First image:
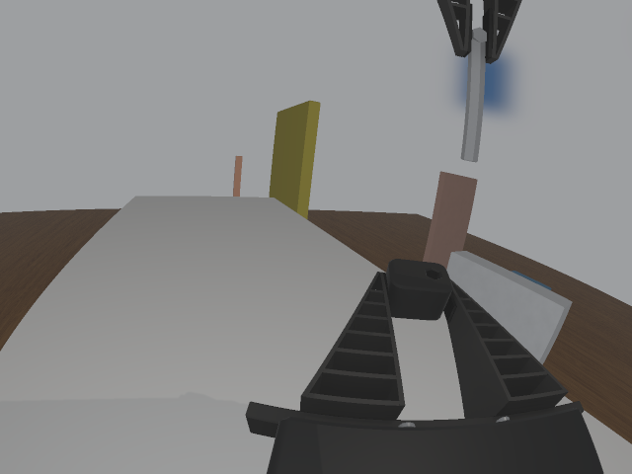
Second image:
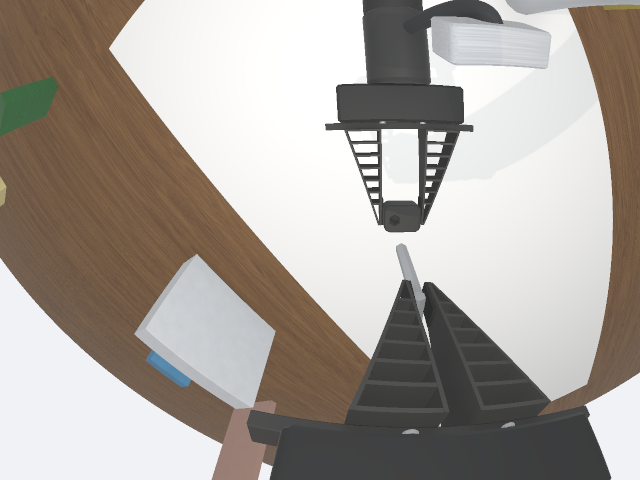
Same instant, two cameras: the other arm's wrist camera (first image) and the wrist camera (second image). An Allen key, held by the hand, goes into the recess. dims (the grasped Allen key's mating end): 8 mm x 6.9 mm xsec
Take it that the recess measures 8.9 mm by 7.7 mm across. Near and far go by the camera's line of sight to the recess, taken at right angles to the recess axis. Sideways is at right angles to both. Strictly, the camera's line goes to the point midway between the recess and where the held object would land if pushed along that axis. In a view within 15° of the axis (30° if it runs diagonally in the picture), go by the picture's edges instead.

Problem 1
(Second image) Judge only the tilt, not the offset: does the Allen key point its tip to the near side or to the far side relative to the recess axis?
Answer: Near side

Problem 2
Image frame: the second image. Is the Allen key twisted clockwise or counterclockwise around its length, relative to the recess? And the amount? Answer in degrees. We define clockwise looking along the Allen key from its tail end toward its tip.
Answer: 1 deg counterclockwise

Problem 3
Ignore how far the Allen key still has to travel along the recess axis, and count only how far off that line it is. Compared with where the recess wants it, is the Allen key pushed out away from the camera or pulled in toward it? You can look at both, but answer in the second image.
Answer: Pushed out

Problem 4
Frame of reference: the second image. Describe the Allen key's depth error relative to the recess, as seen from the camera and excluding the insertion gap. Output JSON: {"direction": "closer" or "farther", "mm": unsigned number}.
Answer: {"direction": "farther", "mm": 2.0}
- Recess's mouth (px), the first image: [433, 273]
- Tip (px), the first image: [468, 160]
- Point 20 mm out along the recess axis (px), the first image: [444, 240]
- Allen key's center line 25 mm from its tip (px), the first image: [474, 106]
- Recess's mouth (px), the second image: [394, 220]
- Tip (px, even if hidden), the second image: [400, 247]
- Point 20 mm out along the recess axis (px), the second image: [397, 226]
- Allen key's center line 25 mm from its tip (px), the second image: [407, 267]
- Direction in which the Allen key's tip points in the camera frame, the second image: [0.08, -0.46, 0.88]
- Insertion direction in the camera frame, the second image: [0.12, -0.32, 0.94]
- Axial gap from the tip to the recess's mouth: 59.9 mm
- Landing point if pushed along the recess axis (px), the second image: [391, 224]
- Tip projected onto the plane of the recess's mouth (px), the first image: [437, 269]
